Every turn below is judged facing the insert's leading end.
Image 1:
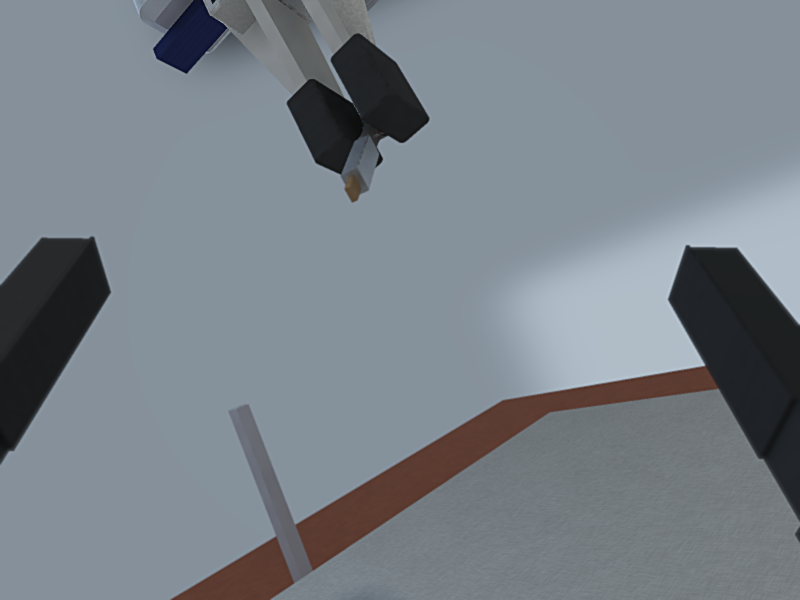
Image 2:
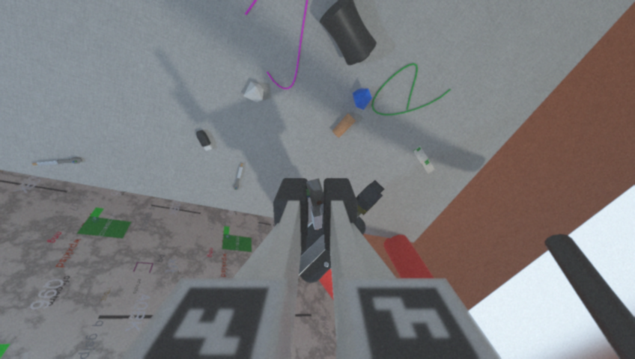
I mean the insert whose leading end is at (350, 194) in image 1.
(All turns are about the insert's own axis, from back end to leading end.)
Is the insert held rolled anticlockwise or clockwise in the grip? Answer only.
clockwise
